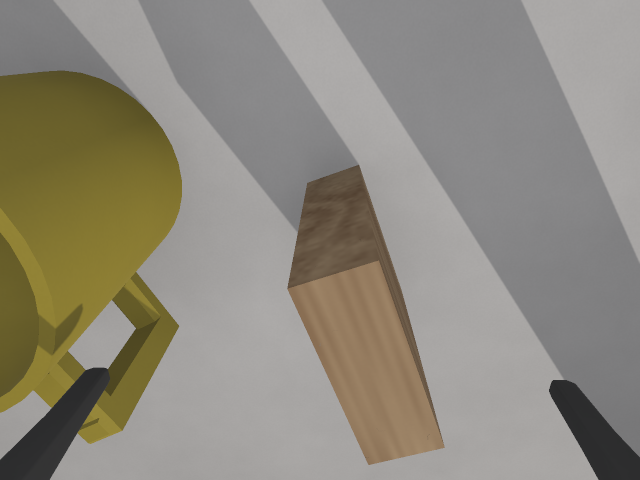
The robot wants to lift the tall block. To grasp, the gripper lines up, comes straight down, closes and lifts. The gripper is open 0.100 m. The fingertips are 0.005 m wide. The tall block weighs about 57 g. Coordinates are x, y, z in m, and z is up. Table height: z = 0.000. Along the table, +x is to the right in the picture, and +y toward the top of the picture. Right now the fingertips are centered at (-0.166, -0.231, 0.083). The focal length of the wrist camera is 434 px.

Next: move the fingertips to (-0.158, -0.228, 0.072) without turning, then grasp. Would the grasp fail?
No.

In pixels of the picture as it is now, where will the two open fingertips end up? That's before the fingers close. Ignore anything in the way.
(158, 337) and (563, 347)

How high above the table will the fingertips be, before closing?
0.072 m

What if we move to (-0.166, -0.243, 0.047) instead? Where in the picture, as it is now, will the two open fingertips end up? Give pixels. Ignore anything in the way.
(171, 324) and (488, 332)

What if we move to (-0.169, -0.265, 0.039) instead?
(177, 362) and (461, 370)

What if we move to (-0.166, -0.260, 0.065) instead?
(158, 407) and (498, 417)

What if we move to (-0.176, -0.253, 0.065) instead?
(119, 390) and (466, 400)

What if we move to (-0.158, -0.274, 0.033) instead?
(215, 370) and (483, 377)
